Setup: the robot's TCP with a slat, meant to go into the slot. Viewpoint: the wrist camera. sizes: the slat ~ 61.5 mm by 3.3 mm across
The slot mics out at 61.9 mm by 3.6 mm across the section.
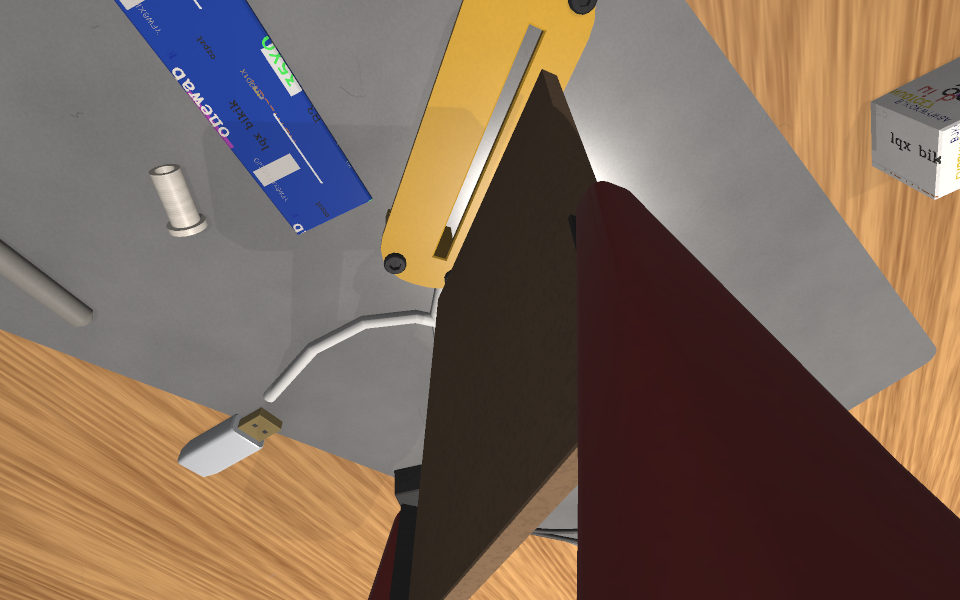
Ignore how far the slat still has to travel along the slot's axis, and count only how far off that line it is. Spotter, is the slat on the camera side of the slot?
No

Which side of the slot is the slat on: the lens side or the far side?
the far side

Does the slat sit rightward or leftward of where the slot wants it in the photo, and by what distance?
Leftward, 2.1 mm

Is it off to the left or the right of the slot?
left

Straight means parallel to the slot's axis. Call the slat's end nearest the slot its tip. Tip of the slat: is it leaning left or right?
Right.

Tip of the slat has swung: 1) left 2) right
2
